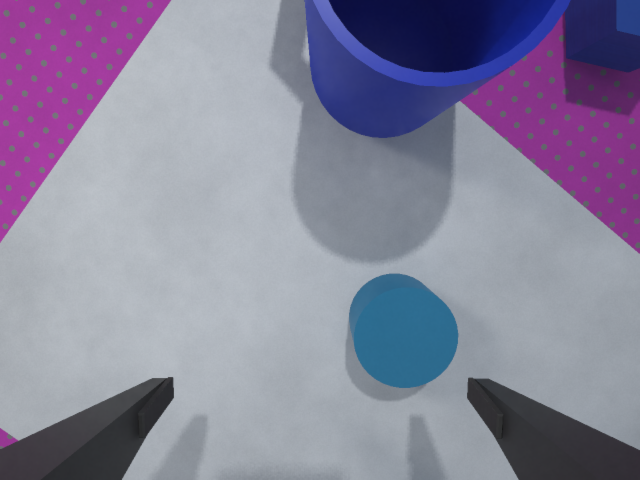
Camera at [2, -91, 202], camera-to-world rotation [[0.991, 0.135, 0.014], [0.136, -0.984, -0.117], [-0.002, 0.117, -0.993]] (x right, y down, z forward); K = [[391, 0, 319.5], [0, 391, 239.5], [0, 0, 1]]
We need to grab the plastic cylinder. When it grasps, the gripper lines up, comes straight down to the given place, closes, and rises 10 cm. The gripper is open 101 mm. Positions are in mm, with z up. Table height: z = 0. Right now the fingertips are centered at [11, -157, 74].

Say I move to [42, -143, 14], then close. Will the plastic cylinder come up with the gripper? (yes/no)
yes

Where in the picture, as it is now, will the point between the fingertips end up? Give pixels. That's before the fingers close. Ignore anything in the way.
[386, 309]

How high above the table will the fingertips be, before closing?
14 mm

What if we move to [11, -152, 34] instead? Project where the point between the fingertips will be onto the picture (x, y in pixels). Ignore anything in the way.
[321, 334]

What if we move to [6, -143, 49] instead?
[312, 324]

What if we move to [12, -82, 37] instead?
[347, 176]

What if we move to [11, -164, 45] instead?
[318, 369]

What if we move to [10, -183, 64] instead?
[308, 439]

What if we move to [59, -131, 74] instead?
[470, 334]

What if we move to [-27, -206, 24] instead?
[230, 422]

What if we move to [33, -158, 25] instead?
[365, 344]
